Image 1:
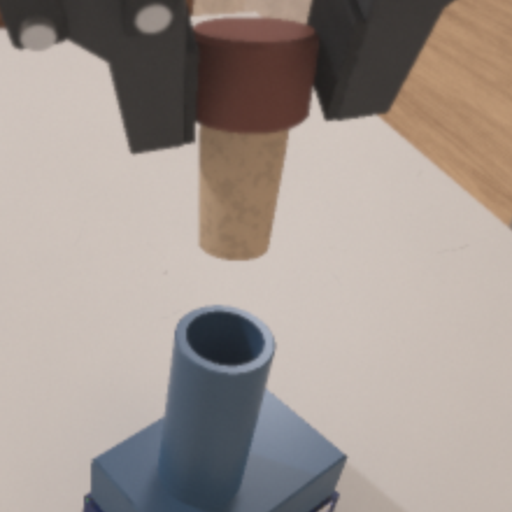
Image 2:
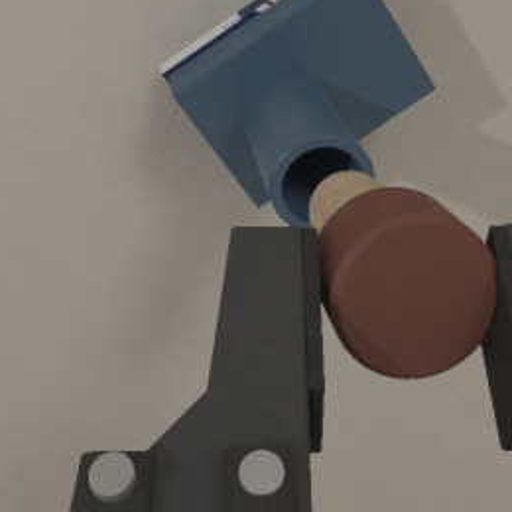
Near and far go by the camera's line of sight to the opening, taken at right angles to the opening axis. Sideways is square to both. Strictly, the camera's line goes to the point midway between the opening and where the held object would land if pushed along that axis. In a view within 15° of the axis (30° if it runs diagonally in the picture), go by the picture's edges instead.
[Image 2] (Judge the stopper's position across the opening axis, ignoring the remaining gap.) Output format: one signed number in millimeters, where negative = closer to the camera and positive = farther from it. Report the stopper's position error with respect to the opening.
-4.4
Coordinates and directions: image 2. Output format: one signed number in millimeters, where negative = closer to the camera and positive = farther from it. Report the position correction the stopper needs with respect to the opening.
4.4
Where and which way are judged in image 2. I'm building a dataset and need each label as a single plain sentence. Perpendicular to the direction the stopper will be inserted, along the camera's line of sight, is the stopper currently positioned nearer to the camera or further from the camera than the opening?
It is positioned nearer to the camera.
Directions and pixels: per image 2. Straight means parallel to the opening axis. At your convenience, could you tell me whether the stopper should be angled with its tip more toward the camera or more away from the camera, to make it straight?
Toward
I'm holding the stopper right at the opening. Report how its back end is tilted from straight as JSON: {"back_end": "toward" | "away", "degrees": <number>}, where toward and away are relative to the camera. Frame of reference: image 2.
{"back_end": "toward", "degrees": 9}
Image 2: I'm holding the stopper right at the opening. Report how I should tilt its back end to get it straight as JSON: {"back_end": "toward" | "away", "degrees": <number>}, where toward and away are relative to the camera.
{"back_end": "away", "degrees": 9}
